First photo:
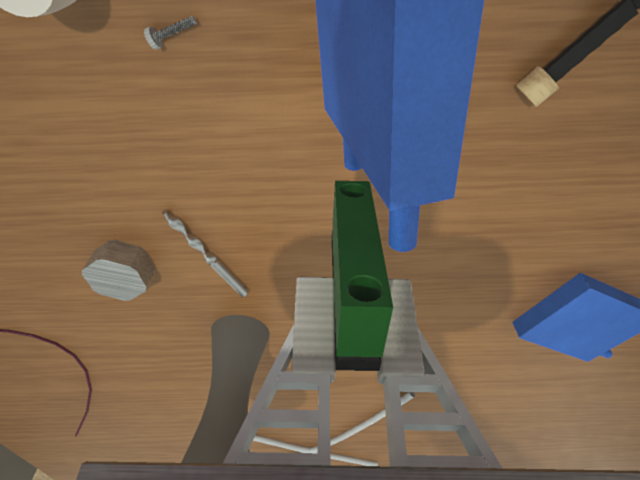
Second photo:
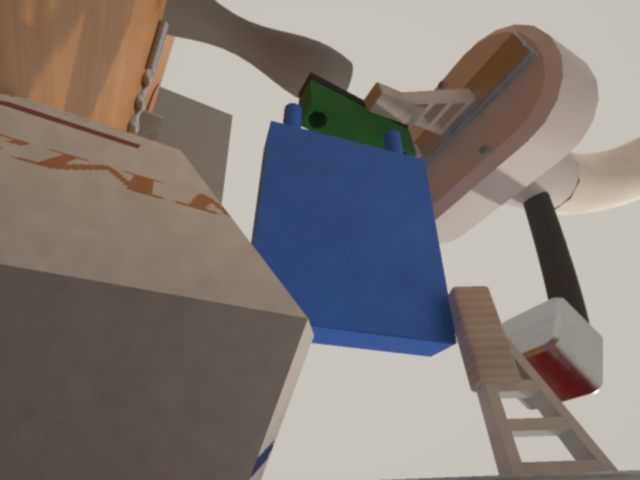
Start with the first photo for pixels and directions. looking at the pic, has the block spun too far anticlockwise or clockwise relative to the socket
anticlockwise
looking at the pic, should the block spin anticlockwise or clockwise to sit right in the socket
clockwise
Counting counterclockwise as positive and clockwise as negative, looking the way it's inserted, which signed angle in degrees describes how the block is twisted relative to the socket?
12°
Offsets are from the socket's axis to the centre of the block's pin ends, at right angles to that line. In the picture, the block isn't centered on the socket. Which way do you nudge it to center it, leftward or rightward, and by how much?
Leftward, 3.2 mm
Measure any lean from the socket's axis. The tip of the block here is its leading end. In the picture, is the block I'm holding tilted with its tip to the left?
No
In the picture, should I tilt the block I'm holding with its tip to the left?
Yes
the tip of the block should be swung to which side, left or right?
left
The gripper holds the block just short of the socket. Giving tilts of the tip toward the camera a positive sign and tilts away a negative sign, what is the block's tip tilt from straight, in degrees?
-2°
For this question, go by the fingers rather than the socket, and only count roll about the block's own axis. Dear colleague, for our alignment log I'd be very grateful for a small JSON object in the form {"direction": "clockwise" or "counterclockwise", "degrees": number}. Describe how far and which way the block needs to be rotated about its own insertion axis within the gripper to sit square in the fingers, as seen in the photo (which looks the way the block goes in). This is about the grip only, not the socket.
{"direction": "counterclockwise", "degrees": 16}
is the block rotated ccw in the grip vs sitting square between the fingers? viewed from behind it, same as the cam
no
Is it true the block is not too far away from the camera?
No
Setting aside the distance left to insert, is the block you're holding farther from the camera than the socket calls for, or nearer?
Farther
